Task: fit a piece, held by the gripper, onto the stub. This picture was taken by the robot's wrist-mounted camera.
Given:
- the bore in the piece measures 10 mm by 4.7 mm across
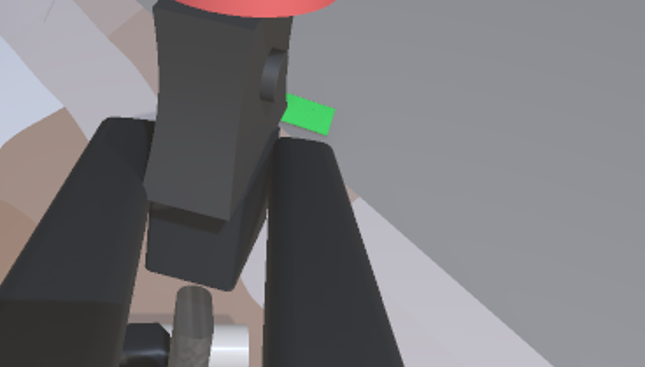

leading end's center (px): [207, 243]
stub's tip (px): [195, 311]
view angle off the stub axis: 49 degrees
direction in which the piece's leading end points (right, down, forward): [-0.12, 0.79, 0.60]
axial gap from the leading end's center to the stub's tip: 8.9 mm
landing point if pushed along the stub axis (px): [199, 303]
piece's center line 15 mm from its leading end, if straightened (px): [223, 128]
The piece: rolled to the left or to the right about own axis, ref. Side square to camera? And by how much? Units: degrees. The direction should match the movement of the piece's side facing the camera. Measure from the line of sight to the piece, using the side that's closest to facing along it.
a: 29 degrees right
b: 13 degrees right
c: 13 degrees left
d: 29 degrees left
c
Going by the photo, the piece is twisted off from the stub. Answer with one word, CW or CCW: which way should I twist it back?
CCW
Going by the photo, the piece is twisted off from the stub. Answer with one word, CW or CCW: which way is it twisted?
CW
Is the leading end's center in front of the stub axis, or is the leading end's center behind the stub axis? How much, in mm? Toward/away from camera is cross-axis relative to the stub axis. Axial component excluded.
1.4 mm behind
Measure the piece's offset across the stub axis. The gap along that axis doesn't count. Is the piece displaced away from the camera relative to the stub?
Yes
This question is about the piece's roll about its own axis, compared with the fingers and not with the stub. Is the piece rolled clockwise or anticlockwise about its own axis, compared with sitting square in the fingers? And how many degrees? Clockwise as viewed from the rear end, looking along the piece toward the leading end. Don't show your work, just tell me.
13 degrees clockwise
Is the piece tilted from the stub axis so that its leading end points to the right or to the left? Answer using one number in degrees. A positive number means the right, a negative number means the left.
+1
